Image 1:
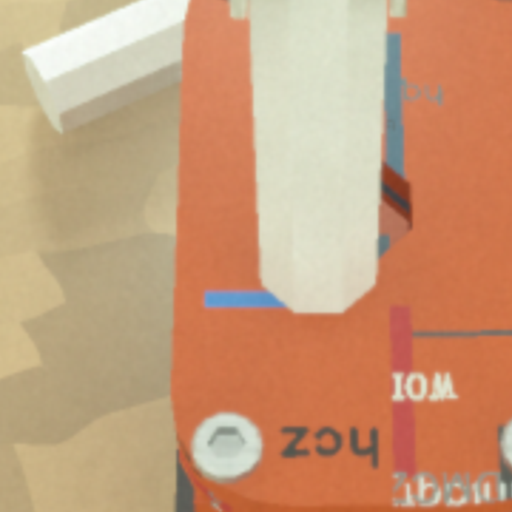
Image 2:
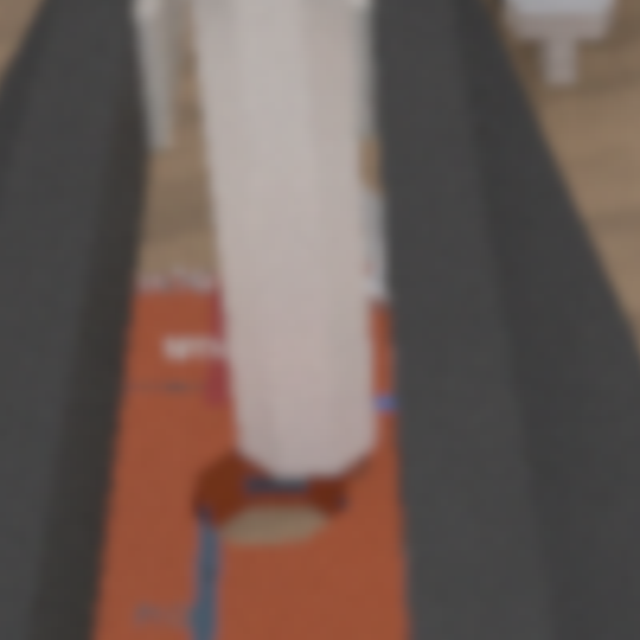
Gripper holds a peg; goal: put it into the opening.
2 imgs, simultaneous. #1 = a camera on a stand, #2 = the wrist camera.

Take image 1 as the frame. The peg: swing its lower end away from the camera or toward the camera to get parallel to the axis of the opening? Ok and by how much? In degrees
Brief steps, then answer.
Lower end at (318, 264)
30 mm back along its center line: (318, 65)
If it were straight, that would be at (317, 88)
The difference has a component of 23.3 px away from the camera
At about 9.69 px/mm, that's 23.3 / 9.69 = 2.4 mm
Its top leans asin(2.4 / 30) = 5° that way, so its lower end points toward the camera
Answer: Away, 5°
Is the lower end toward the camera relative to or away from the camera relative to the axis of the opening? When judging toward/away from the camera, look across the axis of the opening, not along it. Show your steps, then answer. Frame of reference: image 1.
Image 1: lower end at (318, 264), opening at (349, 206)
Image 2: lower end at (308, 428), opening at (270, 490)
Let g be the gap along the axis, d the offset away from image 1's camera, and s the offset to the right in image 1
s ≈ -3.0 mm
In image 1 it looks -5.7 mm out along the axis: 0.52 g + 0.85 d + 0.01 s = -5.7
In image 2 it looks 4.8 mm out along the axis: 0.76 g - 0.64 d + 0.06 s = 4.8
Solving: g = 0.6 mm, d = -7.0 mm
Answer: Toward
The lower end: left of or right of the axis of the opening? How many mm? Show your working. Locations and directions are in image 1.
Lower end at (318, 264), opening at (349, 206)
Gap along the axis ≈ 0.6 mm
Pushed straight in, it lands at (318, 267)
Its miss has a component of 30.2 px left
Scale that way ≈ 10.13 px/mm
Offset = 30.2 / 10.13 = 3.0 mm
Answer: Left, 3.0 mm
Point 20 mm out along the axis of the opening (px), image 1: (351, 91)
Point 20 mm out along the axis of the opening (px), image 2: (252, 287)
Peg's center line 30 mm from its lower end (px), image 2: (283, 135)
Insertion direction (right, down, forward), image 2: [0.03, 0.86, 0.51]
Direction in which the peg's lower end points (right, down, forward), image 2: [0.03, 0.82, 0.58]
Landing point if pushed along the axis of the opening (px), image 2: (308, 433)
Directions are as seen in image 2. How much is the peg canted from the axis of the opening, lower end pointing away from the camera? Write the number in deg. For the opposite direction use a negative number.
5
